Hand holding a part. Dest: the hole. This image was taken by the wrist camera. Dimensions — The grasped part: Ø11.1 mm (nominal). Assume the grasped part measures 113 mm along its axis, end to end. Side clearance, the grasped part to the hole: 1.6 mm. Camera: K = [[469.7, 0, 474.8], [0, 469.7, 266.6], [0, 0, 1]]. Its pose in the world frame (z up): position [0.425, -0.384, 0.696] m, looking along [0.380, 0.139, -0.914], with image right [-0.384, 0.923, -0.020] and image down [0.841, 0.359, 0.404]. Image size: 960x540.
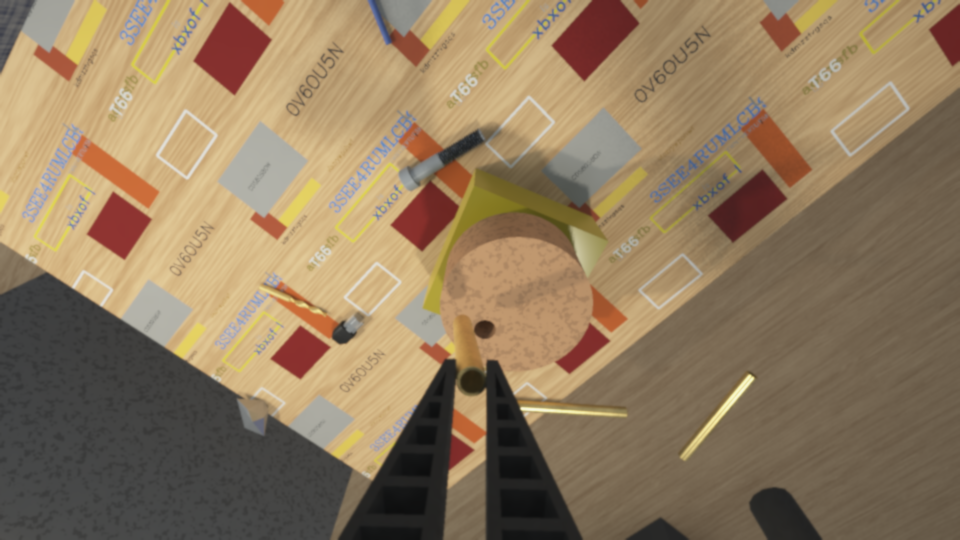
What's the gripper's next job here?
Swing the part's rear end 4 degrees left and 20 degrees away from the camera, pivoting on its leading end. Move the part 14 mm right and 17 mm away from the camera. Then slide it straight in.

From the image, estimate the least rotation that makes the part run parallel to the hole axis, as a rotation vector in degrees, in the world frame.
[-4, 20, 0]

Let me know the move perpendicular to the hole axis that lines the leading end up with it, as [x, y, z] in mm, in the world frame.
[10.7, 19.2, 0.0]

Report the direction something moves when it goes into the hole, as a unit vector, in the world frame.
[0.00, 0.00, -1.00]

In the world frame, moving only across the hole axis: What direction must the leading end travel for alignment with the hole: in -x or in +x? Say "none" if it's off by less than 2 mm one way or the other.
+x
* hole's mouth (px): [484, 329]
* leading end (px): [462, 323]
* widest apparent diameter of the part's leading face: 19 px
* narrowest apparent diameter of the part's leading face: 18 px
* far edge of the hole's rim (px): [484, 339]
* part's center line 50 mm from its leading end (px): [465, 342]
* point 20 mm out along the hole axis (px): [484, 346]
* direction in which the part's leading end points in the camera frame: [-0.06, -0.06, 1.00]
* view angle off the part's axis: 11 degrees
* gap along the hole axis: 22 mm
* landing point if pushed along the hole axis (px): [463, 306]
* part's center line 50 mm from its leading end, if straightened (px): [457, 375]
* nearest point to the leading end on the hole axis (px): [484, 348]
